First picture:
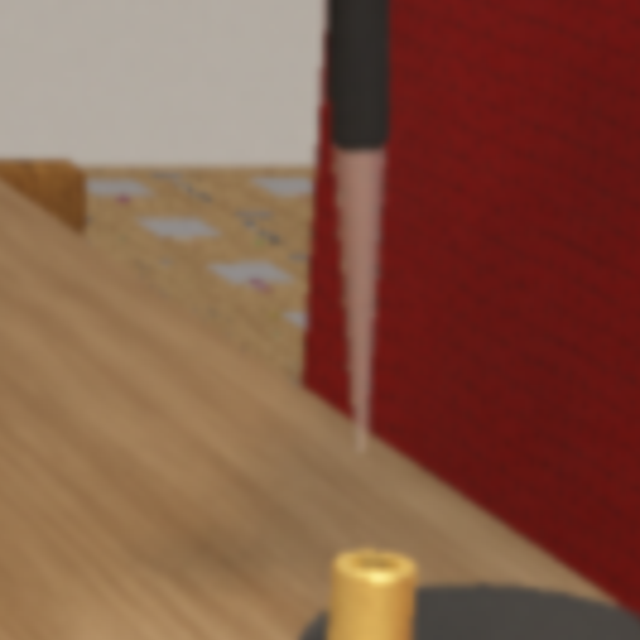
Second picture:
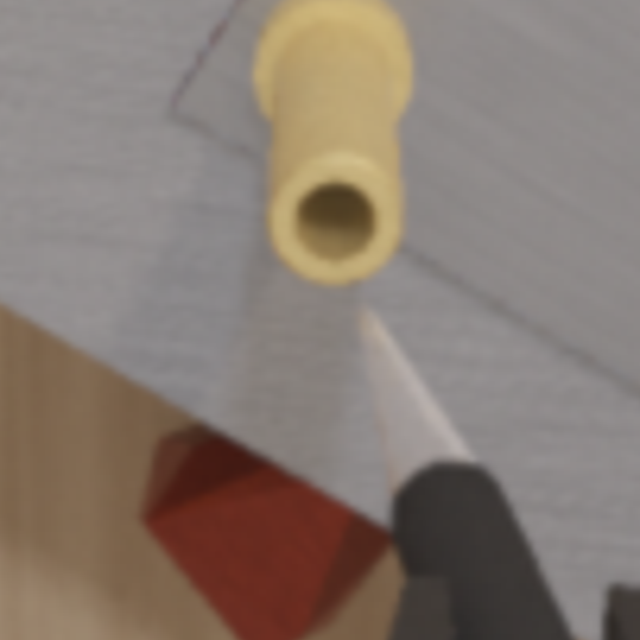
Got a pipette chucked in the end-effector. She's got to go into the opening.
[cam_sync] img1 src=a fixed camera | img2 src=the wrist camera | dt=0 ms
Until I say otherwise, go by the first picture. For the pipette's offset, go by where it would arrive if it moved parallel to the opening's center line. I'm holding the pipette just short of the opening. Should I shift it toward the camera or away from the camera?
I should shift it toward the camera.

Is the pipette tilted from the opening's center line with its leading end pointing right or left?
Right

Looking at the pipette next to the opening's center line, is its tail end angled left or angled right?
Left

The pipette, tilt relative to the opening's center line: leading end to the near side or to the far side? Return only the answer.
Far side

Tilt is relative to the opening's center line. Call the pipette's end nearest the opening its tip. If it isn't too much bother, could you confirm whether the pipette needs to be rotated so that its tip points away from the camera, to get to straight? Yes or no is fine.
No
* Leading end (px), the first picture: [360, 450]
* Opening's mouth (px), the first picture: [374, 563]
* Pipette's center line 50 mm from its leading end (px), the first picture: [358, 74]
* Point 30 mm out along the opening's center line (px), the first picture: [391, 344]
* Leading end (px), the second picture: [365, 316]
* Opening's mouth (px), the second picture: [335, 221]
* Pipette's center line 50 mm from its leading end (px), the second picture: [469, 567]
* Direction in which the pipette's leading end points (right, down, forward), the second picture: [-0.15, -0.12, 0.98]
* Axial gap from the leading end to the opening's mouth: 15.1 mm
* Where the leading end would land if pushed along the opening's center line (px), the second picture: [362, 248]
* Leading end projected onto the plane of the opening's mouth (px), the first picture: [352, 559]

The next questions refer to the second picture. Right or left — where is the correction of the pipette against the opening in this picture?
Left

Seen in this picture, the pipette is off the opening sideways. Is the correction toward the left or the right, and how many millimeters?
Toward the left, 2.2 mm
